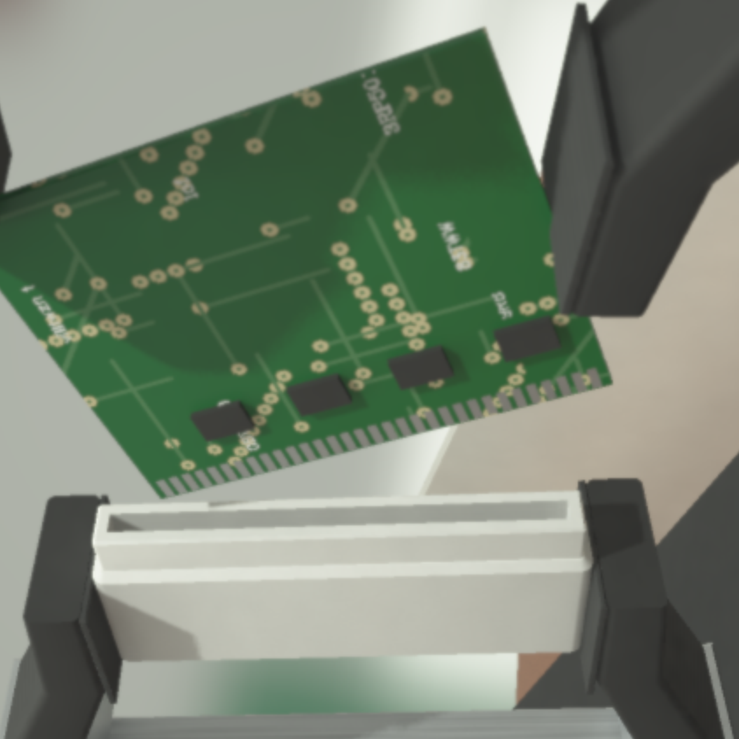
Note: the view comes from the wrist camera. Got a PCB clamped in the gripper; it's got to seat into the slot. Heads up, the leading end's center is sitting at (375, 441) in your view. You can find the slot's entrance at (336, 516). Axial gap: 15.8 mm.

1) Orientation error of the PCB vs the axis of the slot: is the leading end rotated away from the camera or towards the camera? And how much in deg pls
towards, 3 deg
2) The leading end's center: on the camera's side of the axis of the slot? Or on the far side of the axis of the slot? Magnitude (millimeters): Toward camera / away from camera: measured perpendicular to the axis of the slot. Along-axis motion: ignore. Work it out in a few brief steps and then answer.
Leading end at (375, 441), slot at (336, 516)
Gap along the axis ≈ 15.8 mm
Pushed straight in, it lands at (379, 510)
Its miss has a component of 2.1 px away from the camera
Scale that way ≈ 5.58 px/mm
Offset = 2.1 / 5.58 = 0.4 mm
Answer: far side, 0.4 mm
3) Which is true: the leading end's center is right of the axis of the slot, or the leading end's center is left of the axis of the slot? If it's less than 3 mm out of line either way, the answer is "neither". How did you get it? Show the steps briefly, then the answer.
Leading end at (375, 441), slot at (336, 516)
Gap along the axis ≈ 15.8 mm
Pushed straight in, it lands at (379, 510)
Its miss has a component of 43.6 px right
Scale that way ≈ 6.86 px/mm
Offset = 43.6 / 6.86 = 6.4 mm
Answer: right
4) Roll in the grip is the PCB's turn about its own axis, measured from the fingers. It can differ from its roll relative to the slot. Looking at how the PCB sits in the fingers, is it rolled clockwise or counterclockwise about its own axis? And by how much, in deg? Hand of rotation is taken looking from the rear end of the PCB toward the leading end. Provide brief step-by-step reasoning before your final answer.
Across its leading end, its midline runs from (169, 494) to (603, 383)
Square in the fingers, that would run from (169, 497) to (603, 380)
So it's rolled about 1° clockwise
Answer: clockwise, 1 deg
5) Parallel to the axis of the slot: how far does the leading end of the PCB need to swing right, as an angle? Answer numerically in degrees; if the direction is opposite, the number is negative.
-18
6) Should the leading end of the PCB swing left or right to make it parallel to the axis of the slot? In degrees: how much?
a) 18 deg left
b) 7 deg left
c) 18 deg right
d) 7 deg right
a
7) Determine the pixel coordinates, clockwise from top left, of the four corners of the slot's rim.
(109, 513), (568, 500), (571, 518), (106, 532)
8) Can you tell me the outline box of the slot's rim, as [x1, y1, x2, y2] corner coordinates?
[106, 500, 571, 532]
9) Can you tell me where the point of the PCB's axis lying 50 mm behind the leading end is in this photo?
(218, 164)
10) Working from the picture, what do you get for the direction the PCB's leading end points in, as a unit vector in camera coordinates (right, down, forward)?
[0.38, 0.69, 0.62]
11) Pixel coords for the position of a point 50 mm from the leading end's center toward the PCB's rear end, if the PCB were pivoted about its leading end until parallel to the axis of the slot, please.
(358, 147)
